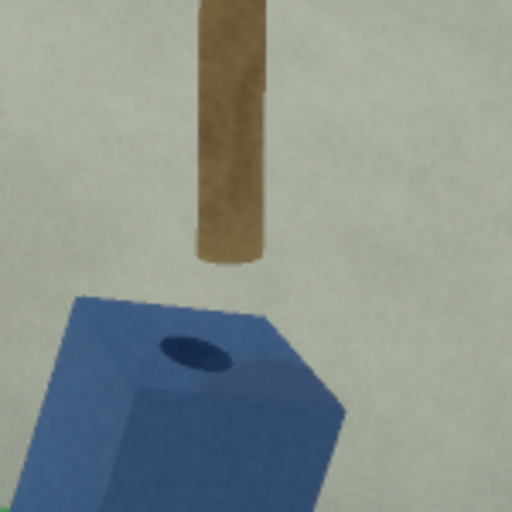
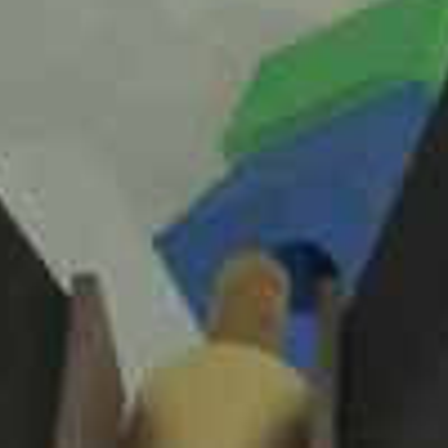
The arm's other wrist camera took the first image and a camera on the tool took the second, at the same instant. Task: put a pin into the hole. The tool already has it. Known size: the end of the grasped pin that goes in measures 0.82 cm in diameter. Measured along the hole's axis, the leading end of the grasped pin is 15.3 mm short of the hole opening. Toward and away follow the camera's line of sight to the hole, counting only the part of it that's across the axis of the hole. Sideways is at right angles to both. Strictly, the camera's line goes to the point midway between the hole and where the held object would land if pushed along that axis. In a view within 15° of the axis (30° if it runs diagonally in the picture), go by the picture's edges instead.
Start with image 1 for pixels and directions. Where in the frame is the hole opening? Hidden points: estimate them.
(196, 353)
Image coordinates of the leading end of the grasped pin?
(230, 255)
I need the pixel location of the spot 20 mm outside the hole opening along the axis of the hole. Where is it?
(242, 207)
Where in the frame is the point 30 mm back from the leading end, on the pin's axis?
(232, 14)
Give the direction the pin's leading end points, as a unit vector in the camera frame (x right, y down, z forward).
[-0.02, 1.00, 0.06]
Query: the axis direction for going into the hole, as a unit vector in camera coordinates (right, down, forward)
[-0.30, 0.95, 0.07]
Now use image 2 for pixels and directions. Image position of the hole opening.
(303, 278)
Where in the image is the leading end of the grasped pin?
(253, 286)
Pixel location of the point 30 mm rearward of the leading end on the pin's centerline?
(231, 411)
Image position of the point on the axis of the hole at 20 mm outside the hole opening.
(243, 344)
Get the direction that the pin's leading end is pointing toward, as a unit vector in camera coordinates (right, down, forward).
[0.00, -0.55, 0.84]
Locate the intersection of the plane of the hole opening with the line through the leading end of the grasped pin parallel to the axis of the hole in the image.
(299, 238)
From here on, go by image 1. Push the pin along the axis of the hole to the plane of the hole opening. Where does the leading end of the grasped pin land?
(194, 369)
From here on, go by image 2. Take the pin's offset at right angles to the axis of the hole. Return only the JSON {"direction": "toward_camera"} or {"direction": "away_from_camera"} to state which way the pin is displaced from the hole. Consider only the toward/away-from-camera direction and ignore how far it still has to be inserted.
{"direction": "toward_camera"}
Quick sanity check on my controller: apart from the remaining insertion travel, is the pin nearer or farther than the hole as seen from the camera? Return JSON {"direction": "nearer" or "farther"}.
{"direction": "nearer"}
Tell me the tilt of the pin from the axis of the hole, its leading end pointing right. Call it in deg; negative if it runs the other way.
-13
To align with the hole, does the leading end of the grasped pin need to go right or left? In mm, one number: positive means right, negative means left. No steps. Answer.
+3.6
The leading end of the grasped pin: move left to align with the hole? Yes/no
no
